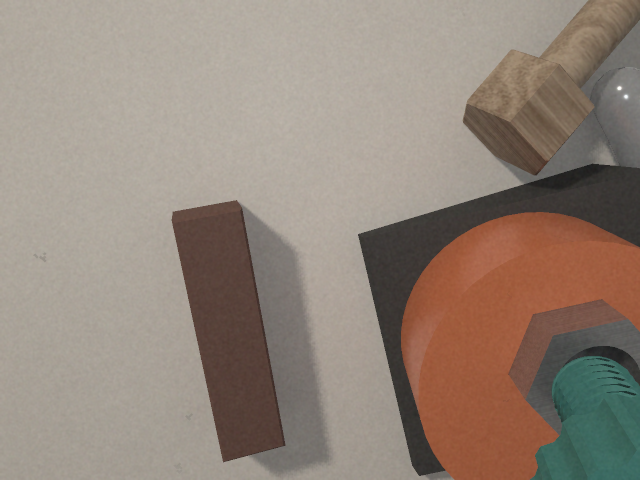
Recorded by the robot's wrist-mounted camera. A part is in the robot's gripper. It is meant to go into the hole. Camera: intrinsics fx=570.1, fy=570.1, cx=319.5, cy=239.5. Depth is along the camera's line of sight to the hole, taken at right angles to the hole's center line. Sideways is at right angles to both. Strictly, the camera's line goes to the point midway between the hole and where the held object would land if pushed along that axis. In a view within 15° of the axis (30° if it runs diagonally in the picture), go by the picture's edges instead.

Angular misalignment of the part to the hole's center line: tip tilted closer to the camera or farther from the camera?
farther
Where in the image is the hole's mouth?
(598, 384)
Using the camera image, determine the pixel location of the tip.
(591, 389)
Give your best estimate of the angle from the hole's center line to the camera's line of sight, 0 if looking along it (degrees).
37
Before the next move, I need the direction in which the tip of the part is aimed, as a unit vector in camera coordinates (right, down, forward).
[0.15, -0.25, 0.96]
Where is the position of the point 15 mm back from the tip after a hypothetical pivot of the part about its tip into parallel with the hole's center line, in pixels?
(629, 433)
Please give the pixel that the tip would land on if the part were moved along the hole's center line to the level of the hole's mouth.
(588, 386)
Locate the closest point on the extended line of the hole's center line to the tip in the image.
(601, 387)
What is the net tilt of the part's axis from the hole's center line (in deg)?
9
